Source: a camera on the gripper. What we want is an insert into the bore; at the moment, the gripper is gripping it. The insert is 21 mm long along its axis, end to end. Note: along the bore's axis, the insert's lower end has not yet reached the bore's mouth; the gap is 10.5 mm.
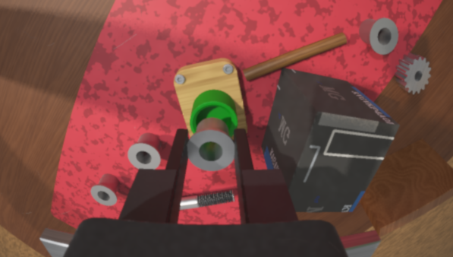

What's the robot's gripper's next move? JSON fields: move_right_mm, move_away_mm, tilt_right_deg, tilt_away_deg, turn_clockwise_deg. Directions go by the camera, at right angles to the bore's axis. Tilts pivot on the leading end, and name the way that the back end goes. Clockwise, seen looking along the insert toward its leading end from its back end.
{"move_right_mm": 0.7, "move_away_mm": 0.2, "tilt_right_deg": 1, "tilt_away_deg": 1, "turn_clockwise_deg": 0}
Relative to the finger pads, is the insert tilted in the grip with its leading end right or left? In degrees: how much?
Right, 1.4 degrees
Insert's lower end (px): (212, 132)
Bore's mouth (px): (213, 123)
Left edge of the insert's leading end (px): (196, 131)
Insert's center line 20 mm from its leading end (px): (210, 150)
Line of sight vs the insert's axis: 29.8 degrees
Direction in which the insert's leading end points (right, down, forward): [0.01, -0.43, 0.90]
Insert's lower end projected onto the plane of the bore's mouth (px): (212, 123)
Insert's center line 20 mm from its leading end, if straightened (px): (211, 151)
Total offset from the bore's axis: 0.7 mm
